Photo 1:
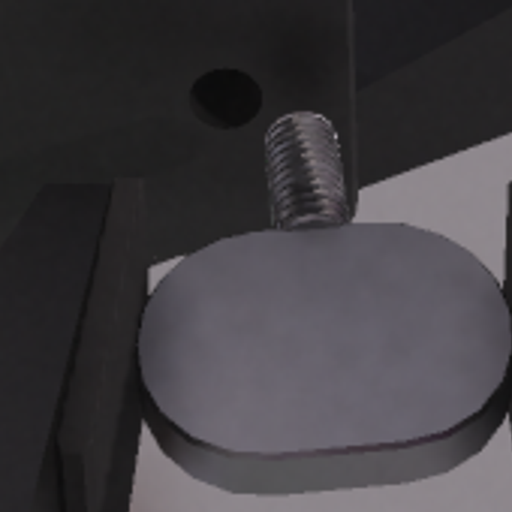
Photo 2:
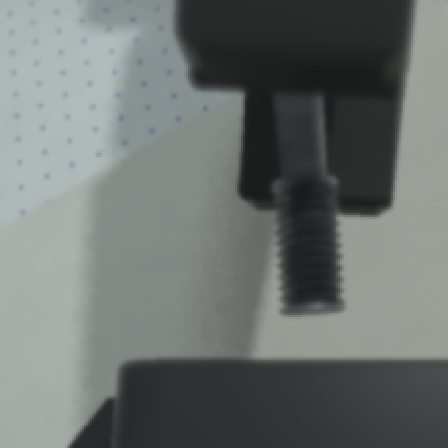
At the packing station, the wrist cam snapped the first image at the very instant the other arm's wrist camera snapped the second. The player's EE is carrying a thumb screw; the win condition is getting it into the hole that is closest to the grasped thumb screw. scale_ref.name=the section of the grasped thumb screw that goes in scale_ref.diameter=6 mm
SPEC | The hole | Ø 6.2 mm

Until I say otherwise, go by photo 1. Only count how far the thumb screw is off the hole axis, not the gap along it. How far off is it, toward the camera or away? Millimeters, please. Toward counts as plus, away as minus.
-0.7 mm

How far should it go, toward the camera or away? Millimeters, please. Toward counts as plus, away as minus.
+0.7 mm

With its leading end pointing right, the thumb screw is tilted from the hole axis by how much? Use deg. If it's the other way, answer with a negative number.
-3

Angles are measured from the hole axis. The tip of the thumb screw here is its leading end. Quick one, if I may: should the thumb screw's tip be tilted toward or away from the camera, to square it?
Away

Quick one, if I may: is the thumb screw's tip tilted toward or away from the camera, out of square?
Toward

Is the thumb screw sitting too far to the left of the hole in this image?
No

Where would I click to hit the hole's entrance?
[225, 98]

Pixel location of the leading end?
[300, 137]

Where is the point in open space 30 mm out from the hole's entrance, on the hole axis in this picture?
[218, 402]

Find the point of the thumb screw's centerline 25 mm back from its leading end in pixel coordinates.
[333, 413]

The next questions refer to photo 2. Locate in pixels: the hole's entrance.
[324, 367]

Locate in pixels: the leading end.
[312, 312]

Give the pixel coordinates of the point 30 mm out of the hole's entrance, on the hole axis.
[325, 60]

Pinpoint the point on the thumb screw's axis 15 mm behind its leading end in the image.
[303, 142]

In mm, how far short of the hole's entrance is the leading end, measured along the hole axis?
4.1 mm

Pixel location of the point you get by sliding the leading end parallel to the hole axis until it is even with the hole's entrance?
[312, 362]

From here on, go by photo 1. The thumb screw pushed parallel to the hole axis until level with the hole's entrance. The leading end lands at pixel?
[298, 104]
